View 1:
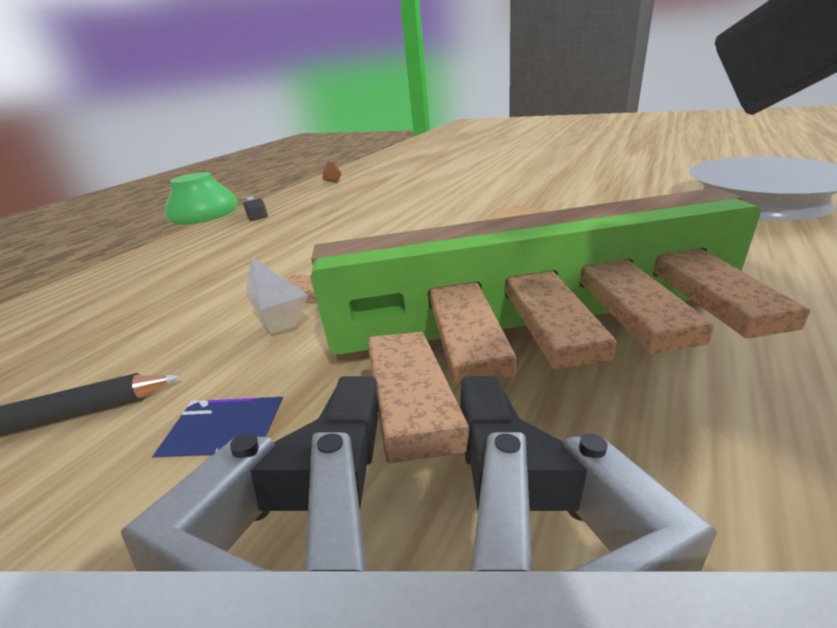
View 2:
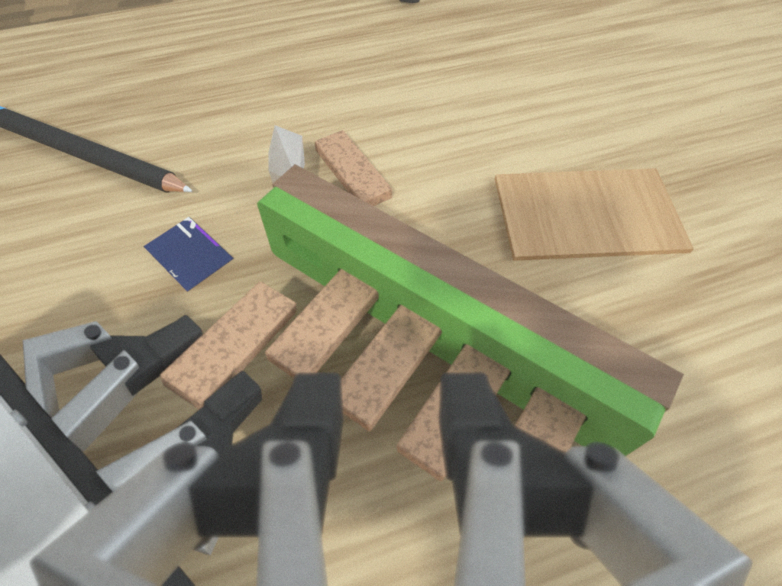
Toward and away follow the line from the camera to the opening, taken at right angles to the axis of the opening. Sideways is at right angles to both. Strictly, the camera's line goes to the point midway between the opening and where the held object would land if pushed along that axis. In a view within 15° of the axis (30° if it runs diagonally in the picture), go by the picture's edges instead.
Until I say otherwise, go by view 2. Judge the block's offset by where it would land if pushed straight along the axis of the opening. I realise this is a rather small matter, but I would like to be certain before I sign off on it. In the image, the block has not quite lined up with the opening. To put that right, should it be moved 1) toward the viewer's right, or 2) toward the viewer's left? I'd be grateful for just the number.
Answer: 2
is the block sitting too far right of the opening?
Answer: yes
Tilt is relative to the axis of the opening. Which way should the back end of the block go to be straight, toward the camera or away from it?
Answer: Away from the camera, by 11°.
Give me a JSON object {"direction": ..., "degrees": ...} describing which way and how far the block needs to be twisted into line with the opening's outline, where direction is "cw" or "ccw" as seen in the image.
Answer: {"direction": "ccw", "degrees": 6}
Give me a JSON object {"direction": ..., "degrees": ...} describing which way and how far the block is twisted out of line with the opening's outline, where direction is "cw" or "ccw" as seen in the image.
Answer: {"direction": "cw", "degrees": 6}
